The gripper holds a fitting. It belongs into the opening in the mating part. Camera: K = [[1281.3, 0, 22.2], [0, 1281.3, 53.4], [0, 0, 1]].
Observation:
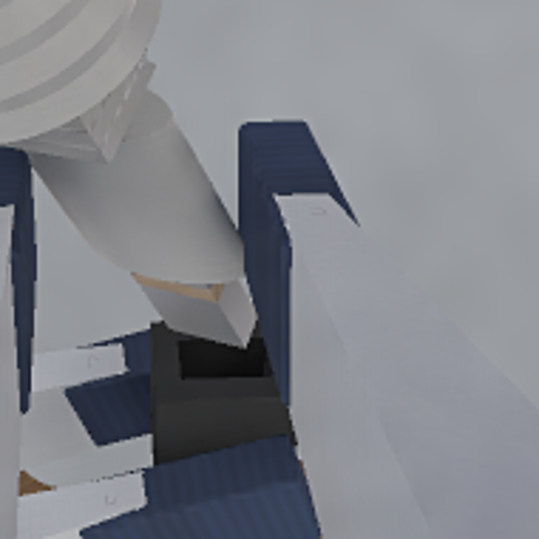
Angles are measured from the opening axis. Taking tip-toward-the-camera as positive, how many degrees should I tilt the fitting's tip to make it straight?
9 degrees
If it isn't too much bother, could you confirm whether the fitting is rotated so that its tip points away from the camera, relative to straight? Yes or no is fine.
Yes
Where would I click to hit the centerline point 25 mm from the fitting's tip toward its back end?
[148, 220]
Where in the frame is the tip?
[214, 323]
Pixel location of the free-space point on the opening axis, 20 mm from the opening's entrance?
[231, 266]
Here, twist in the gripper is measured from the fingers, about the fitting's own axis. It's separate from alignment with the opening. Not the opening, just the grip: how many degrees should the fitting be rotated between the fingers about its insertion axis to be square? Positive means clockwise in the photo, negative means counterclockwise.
-27°
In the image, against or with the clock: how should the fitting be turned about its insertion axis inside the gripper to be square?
against the clock
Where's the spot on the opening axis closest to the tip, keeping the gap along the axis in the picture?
[228, 303]
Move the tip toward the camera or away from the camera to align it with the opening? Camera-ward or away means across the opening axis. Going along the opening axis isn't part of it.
Away
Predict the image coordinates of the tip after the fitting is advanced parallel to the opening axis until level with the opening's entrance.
[211, 377]
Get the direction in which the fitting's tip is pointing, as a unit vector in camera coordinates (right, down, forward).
[0.40, 0.61, 0.68]
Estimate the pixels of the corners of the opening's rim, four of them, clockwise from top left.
[177, 340], [267, 337], [273, 376], [181, 379]
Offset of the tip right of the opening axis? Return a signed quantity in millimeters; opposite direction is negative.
-1.6
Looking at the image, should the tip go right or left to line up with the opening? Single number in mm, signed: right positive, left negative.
+1.6
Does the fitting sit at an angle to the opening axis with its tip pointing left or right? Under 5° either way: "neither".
Right
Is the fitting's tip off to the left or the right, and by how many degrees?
The right, 19°
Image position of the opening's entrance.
[224, 358]
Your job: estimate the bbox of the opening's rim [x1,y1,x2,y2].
[177, 337, 273, 379]
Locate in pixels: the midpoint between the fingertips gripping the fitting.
[135, 196]
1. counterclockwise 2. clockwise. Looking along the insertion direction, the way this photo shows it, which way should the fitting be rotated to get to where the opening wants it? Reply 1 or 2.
1
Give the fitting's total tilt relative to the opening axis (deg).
21
